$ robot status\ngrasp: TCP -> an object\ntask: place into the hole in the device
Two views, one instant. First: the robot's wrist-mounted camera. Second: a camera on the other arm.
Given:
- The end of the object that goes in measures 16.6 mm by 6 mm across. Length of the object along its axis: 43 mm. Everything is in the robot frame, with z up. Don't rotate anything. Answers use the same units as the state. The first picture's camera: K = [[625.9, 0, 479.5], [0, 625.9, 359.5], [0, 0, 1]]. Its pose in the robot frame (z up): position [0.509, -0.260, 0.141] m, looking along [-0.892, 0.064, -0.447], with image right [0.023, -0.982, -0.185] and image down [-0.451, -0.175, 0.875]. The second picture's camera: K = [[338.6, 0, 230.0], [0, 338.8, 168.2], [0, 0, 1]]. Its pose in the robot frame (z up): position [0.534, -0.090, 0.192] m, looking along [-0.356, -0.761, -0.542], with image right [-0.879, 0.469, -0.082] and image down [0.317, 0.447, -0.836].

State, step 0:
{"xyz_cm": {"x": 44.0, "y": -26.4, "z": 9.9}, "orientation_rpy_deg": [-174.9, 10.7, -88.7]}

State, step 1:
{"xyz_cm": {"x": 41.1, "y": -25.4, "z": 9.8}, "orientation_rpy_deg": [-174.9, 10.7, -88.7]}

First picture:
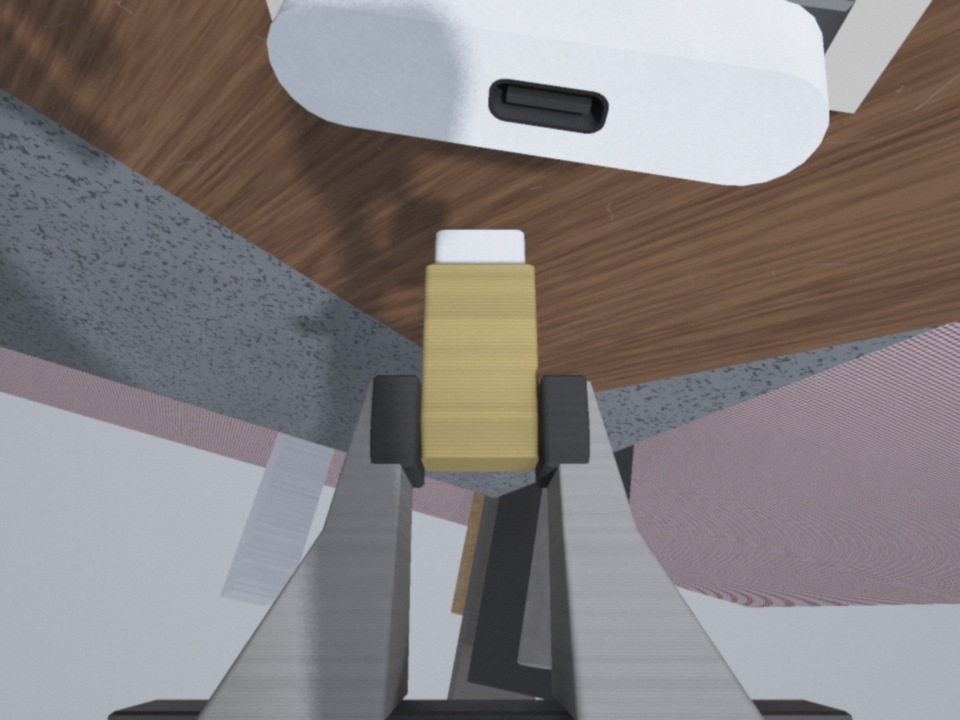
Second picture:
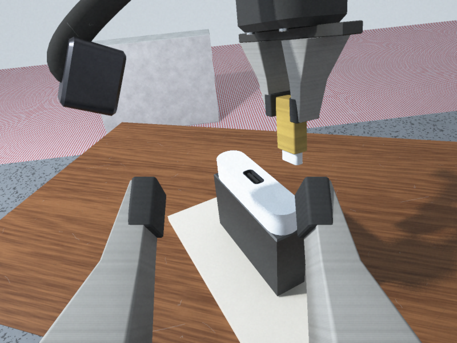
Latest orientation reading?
[-174.9, 10.7, -88.7]
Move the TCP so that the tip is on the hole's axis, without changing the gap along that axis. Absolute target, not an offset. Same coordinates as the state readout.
{"x": 43.7, "y": -26.3, "z": 9.8}
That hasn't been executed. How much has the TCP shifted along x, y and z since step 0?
{"x": -2.9, "y": 1.0, "z": -0.1}
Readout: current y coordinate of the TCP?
-25.4
